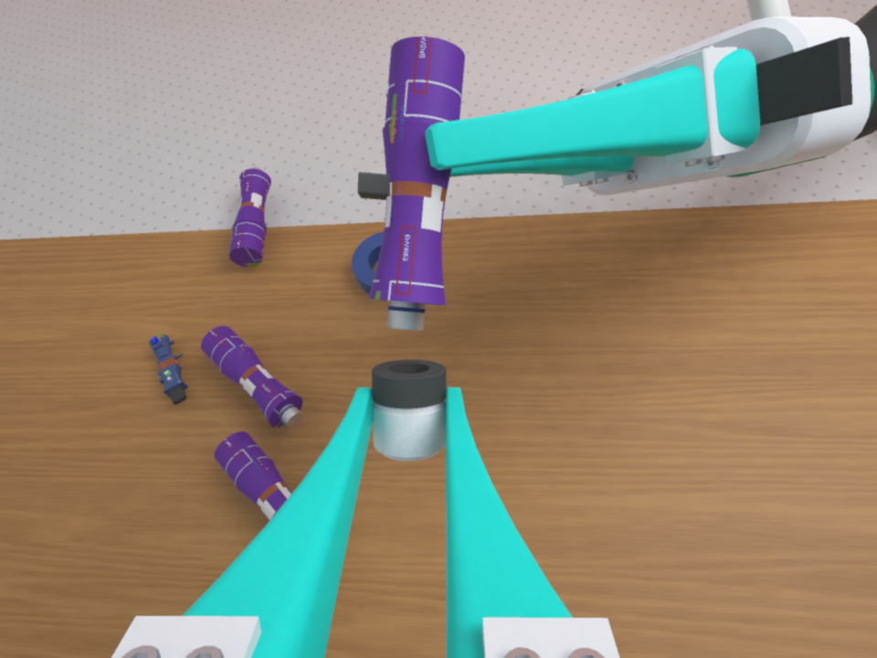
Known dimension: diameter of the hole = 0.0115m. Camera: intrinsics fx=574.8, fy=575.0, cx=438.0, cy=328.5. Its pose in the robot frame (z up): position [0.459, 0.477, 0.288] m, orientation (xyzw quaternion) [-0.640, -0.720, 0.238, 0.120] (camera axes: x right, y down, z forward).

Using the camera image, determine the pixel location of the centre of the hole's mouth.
(408, 368)
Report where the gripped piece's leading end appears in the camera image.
(404, 328)
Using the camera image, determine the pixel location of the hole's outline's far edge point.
(408, 363)
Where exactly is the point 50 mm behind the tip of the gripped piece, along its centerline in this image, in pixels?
(420, 145)
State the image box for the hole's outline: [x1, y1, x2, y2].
[388, 363, 429, 373]
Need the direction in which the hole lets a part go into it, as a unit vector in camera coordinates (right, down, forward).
[0.00, 0.98, 0.19]
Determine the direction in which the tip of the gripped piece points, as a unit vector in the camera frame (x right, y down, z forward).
[-0.09, 1.00, 0.03]
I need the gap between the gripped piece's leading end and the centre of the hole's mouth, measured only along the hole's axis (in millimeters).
11.5 mm
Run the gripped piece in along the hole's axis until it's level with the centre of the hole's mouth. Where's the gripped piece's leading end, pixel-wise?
(405, 369)
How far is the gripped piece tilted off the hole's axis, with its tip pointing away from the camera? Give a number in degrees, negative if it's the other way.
-9
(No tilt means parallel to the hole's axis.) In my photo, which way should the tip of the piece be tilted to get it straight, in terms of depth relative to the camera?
Away from the camera
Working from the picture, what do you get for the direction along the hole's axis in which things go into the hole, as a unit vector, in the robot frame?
[0.76, 0.03, -0.65]
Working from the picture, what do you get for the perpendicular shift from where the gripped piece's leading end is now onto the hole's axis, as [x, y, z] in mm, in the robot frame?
[-1.0, 0.5, -1.2]
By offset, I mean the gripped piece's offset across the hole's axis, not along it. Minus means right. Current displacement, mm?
0.9 mm
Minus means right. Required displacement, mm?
-0.9 mm
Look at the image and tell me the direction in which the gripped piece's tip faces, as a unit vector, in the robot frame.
[0.86, -0.02, -0.51]
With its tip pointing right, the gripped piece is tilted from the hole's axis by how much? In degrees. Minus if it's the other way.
-6
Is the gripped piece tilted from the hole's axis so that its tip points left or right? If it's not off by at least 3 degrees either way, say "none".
Left
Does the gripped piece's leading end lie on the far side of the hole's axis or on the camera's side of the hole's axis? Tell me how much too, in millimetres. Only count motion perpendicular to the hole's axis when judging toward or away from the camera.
Camera's side, 1.4 mm
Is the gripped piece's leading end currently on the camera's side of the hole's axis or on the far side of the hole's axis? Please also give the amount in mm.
Camera's side, 1.4 mm
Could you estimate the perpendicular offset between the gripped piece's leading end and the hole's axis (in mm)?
1.7 mm
